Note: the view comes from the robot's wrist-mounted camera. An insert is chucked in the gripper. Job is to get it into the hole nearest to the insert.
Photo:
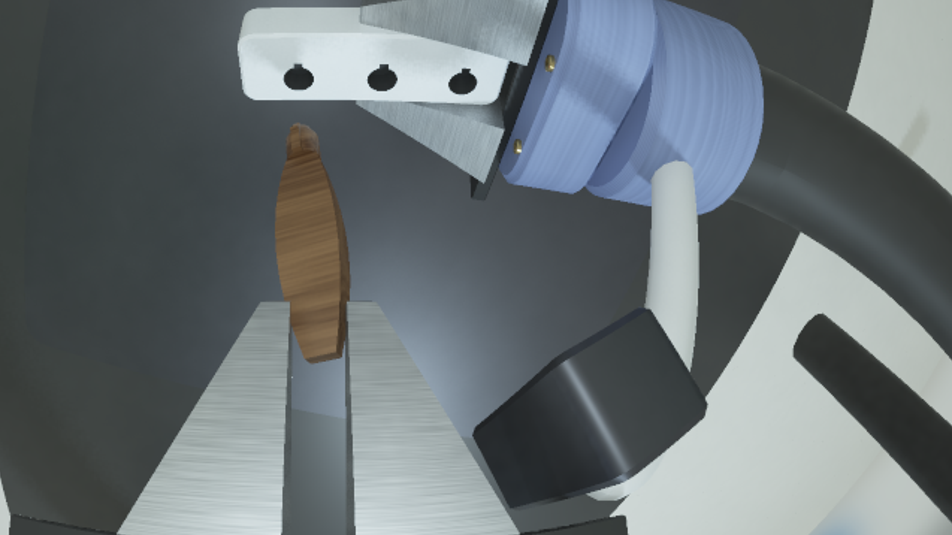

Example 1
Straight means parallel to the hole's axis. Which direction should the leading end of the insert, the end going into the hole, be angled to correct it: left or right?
right
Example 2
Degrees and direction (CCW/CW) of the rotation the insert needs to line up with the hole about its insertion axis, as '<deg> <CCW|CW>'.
20 CW
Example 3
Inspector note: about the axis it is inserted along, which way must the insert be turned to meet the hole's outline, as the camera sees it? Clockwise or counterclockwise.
clockwise
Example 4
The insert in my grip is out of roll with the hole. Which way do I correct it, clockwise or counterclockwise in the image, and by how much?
Clockwise, by 20°.
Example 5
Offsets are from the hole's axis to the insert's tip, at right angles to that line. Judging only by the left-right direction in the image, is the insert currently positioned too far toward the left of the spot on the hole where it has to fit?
No
